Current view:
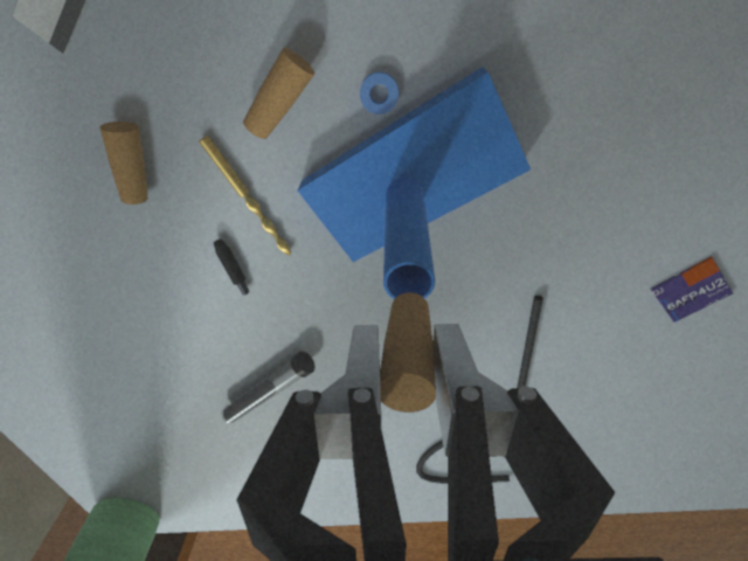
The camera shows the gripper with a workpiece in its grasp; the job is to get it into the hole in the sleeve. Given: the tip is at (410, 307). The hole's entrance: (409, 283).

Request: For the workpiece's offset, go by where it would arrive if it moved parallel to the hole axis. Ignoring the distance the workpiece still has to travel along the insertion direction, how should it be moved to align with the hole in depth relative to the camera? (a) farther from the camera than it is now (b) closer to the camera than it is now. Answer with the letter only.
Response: b
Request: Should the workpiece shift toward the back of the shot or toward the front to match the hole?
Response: Toward the front
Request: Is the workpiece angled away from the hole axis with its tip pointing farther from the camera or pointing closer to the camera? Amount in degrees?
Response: 0 deg
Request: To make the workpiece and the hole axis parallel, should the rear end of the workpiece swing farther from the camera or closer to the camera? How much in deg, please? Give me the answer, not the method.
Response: 0 deg
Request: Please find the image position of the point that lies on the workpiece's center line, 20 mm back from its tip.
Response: (408, 344)
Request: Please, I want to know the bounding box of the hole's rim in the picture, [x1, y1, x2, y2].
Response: [386, 264, 431, 300]
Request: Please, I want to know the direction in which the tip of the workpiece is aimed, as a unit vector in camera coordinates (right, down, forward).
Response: [0.09, -0.59, 0.81]
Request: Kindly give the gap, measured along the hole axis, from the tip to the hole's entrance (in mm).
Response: 10
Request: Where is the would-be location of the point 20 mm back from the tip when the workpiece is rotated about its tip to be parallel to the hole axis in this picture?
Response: (411, 344)
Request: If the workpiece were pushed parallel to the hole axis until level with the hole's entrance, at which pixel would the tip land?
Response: (409, 291)
